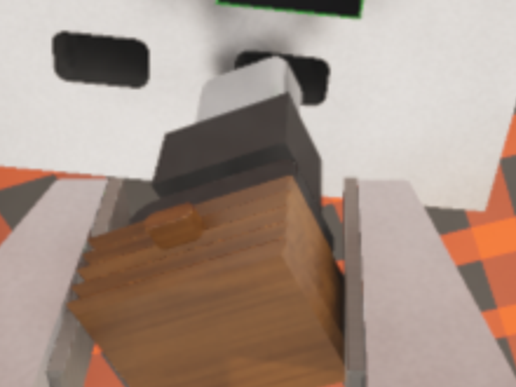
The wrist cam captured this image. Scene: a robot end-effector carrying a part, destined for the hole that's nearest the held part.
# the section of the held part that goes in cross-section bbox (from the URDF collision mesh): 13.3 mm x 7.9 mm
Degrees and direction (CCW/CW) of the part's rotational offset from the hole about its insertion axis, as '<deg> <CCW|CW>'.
28.2 CCW
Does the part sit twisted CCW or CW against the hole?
It sits twisted 28.2° CCW.
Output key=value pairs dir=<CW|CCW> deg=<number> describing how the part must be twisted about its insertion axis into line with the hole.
dir=CW deg=28.2
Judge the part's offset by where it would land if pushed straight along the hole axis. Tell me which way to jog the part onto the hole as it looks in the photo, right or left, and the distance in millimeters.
Right, 4 millimeters
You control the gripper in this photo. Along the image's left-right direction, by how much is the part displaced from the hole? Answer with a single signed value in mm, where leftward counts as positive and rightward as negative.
+4 mm
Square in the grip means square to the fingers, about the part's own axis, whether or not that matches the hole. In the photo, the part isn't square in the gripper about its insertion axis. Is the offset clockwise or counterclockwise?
Counterclockwise
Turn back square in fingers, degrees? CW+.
+21.3°
